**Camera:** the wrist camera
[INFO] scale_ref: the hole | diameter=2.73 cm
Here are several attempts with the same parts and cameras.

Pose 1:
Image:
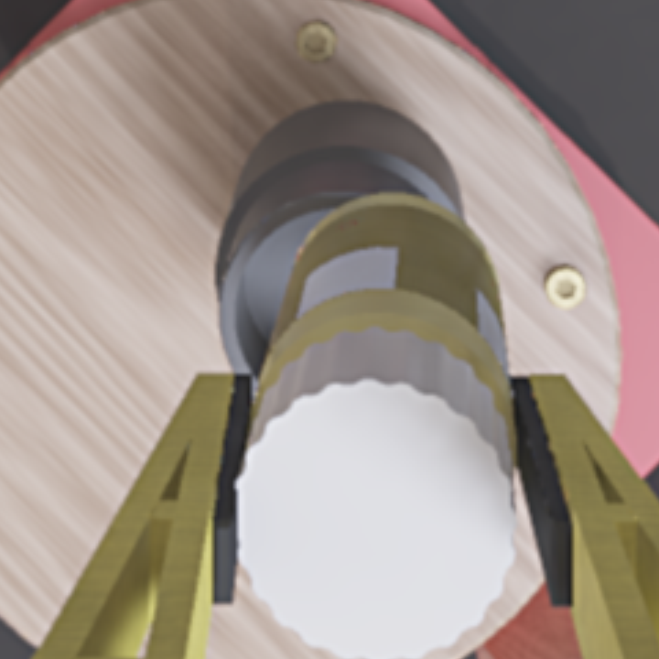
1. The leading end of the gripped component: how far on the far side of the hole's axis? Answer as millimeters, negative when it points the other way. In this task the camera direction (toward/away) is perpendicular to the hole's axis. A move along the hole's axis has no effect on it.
-5.7

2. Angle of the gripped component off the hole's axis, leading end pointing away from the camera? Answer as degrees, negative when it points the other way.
0
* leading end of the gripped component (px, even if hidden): (394, 293)
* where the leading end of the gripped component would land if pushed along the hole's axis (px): (394, 273)
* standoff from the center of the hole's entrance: 7.2 mm

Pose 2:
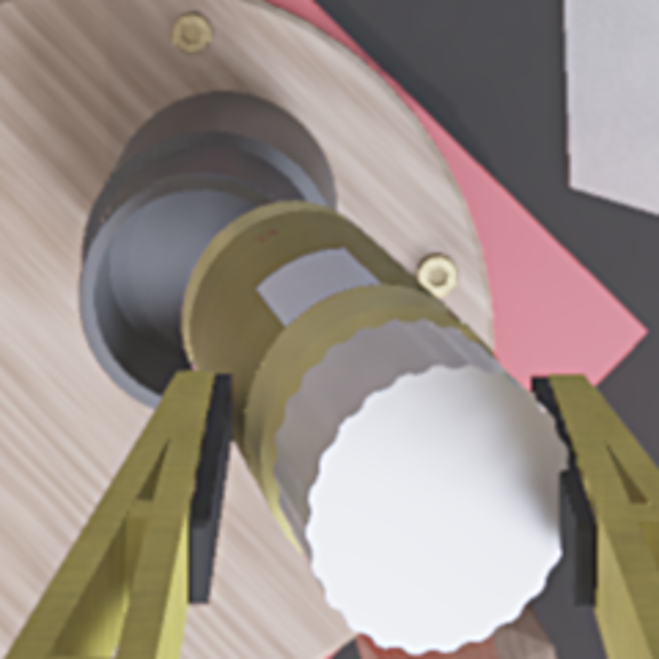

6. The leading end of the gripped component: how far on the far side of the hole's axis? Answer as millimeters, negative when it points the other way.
-4.4

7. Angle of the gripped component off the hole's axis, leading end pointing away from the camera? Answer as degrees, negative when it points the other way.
+3
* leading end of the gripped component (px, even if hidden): (283, 303)
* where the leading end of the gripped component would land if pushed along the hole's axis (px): (286, 276)
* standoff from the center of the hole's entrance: 10.0 mm

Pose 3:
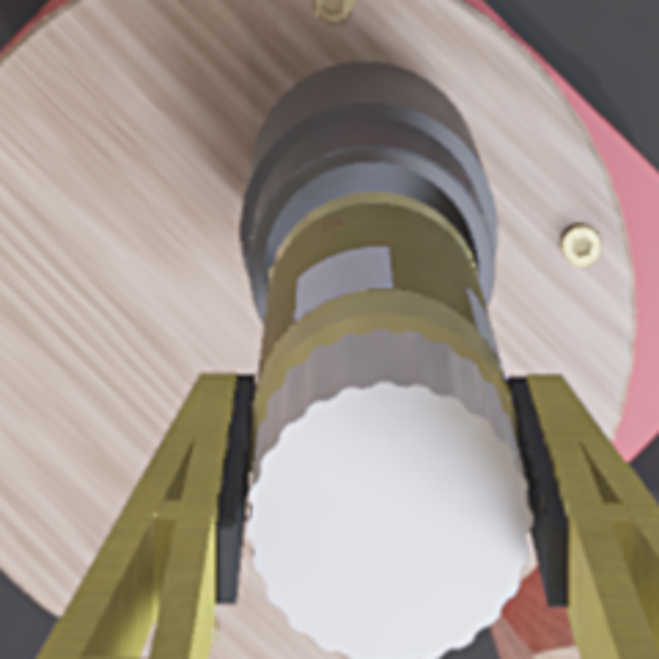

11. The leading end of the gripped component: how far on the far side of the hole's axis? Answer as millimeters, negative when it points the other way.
0.0

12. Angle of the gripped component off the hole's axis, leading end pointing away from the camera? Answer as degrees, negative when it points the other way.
0
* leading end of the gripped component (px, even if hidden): (373, 291)
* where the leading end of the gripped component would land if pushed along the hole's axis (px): (371, 269)
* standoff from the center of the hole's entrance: 7.8 mm

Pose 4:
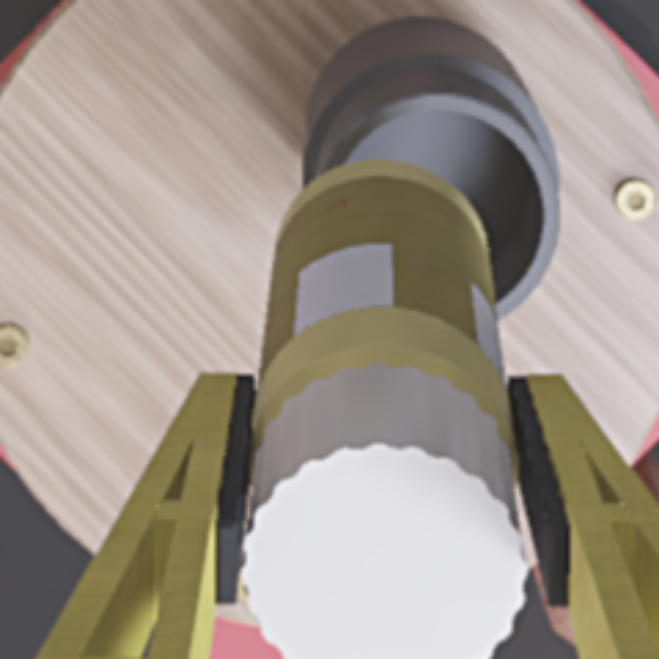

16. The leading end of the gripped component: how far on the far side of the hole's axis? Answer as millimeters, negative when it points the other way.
0.0

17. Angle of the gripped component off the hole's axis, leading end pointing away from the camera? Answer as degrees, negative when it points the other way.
-9
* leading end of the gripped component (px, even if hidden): (380, 250)
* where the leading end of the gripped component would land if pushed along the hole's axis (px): (377, 225)
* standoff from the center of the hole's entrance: 9.5 mm

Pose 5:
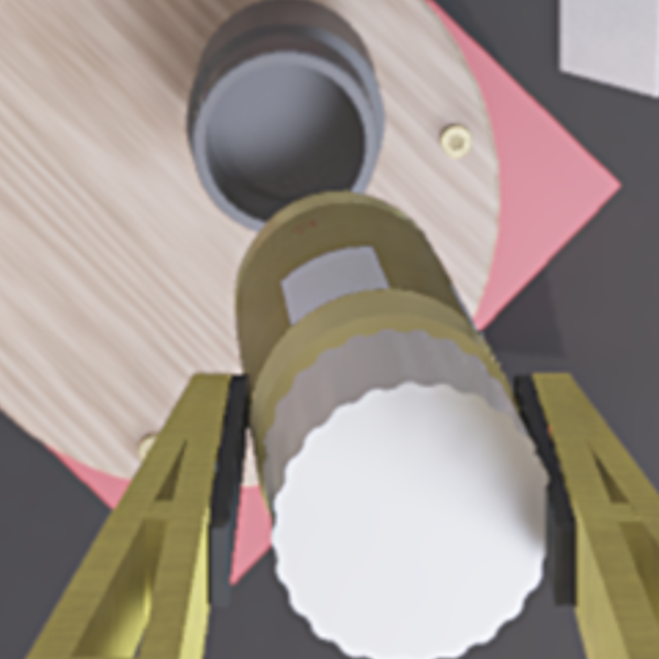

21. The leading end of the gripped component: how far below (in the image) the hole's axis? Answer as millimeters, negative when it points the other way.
-0.9

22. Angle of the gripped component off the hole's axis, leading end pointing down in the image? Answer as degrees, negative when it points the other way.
0
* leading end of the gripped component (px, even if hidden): (337, 291)
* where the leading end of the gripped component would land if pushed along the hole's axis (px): (323, 139)

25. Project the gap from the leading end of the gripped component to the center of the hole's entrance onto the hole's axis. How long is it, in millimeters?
Unclear from nearly end-on: about 52 to 79 mm. A side view would help.

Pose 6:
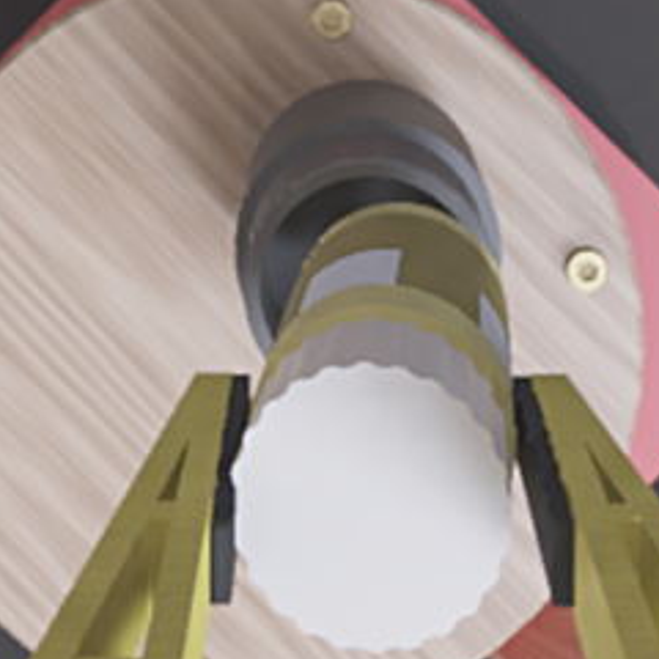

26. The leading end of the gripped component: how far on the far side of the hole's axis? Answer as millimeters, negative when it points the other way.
+2.2

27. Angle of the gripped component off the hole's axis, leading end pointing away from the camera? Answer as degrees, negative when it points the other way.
+2
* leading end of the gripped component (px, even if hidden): (401, 305)
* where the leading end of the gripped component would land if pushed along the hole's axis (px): (401, 302)
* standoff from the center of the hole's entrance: 1.2 mm

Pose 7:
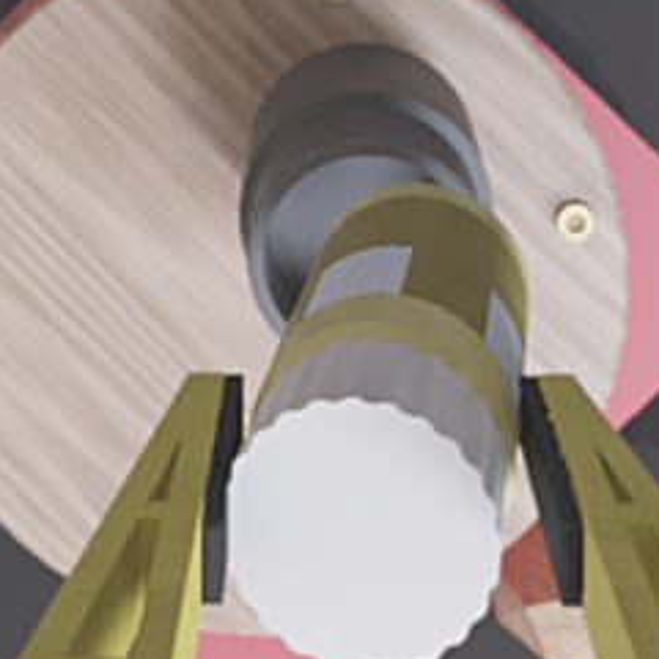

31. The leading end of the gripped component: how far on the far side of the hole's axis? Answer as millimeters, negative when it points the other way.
-1.2

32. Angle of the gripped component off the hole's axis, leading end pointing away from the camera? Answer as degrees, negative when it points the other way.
+1
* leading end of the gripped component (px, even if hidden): (424, 281)
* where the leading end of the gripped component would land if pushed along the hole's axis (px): (419, 245)
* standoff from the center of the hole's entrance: 11.2 mm
